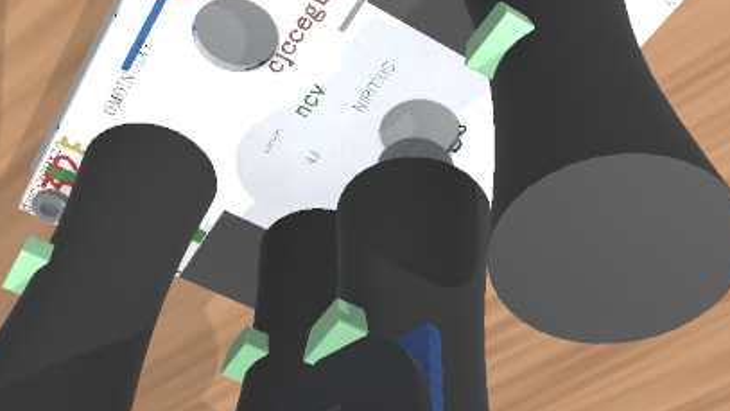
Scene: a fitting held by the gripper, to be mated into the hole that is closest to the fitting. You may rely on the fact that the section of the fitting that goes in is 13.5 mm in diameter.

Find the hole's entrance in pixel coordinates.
(419, 134)
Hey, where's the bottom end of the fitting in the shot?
(415, 166)
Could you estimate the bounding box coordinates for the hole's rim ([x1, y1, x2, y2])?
[379, 101, 459, 166]
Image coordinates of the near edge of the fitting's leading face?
(415, 137)
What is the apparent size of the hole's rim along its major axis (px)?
80 px
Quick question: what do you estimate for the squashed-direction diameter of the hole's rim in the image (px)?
65 px
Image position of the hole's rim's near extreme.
(419, 101)
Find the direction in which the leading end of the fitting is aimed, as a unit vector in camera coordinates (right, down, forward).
[0.02, -0.52, 0.85]
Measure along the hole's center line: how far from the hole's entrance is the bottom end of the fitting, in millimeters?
6.1 mm
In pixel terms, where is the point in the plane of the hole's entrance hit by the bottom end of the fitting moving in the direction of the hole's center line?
(415, 145)
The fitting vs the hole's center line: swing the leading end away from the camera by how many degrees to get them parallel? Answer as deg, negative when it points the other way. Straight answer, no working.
0
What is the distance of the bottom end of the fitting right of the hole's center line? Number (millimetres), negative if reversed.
-0.6
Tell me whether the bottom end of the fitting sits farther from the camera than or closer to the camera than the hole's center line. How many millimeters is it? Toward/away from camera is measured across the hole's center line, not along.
Farther, 2.5 mm
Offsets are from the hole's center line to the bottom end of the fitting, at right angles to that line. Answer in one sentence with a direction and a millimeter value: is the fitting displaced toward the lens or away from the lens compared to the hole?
It is displaced 2.5 mm away from the lens.
